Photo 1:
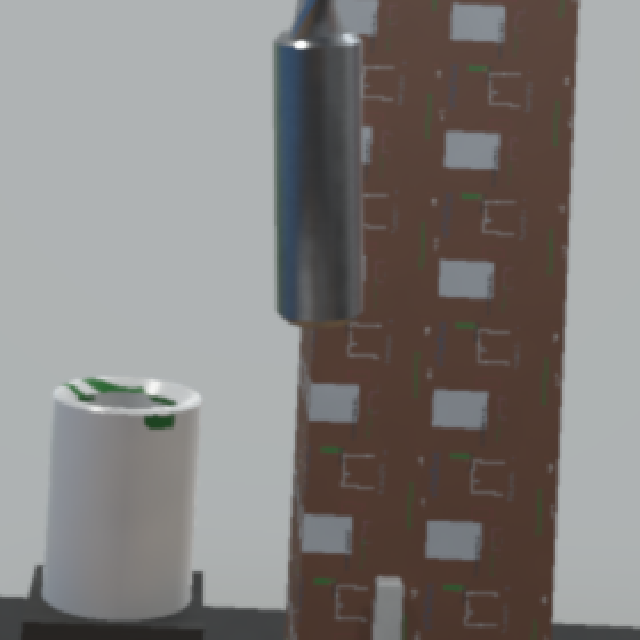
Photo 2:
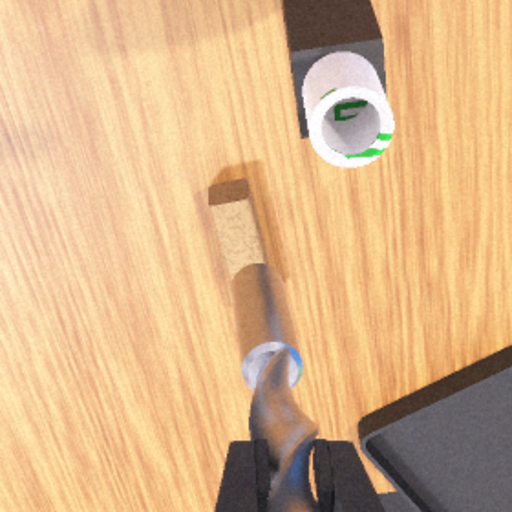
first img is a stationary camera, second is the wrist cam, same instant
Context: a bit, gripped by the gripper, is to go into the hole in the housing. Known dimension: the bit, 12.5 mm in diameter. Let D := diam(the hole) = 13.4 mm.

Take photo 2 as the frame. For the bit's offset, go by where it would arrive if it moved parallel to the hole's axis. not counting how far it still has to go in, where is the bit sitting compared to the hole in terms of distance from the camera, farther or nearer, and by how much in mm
farther, 33.7 mm
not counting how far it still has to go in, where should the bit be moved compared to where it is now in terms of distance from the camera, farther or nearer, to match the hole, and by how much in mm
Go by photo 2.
nearer, 33.7 mm
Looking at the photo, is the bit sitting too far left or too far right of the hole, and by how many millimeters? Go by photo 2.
Too far left, 26.2 mm
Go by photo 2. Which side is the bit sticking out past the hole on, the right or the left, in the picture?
left
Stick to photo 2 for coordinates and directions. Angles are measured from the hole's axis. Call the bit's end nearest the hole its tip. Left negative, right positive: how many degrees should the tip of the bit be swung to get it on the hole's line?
4.2°
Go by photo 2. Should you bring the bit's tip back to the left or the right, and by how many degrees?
The right, 4.2°
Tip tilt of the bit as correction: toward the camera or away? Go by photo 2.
As correction, the tip should be tilted 4.4° toward the camera.
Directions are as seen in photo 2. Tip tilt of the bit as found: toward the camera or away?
As found, the tip is tilted 4.4° away from the camera.
